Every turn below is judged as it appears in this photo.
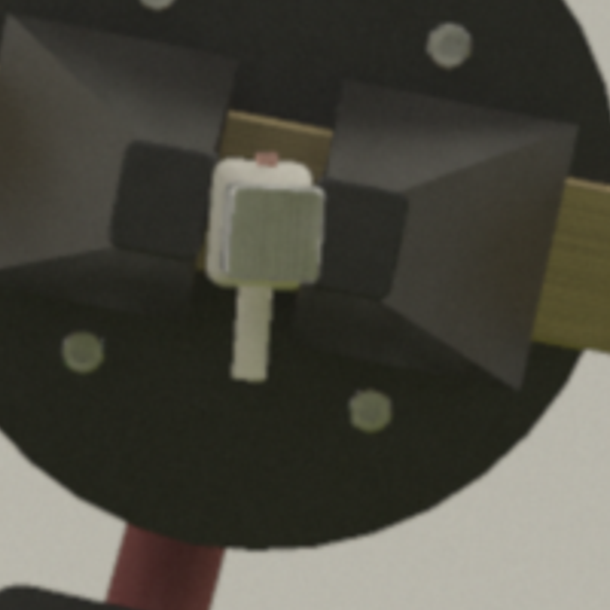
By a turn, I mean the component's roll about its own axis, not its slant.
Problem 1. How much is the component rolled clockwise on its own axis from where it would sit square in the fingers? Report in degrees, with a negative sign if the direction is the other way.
-8
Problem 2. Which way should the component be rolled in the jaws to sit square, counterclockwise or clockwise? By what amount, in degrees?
clockwise, 8°
